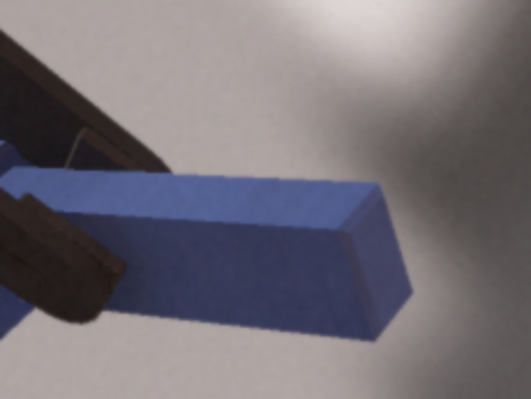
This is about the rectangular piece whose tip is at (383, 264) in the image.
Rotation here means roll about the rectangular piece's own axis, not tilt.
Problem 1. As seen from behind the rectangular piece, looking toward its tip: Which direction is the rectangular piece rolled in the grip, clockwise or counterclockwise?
counterclockwise

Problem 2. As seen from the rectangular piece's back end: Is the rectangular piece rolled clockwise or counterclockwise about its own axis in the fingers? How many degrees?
7° counterclockwise
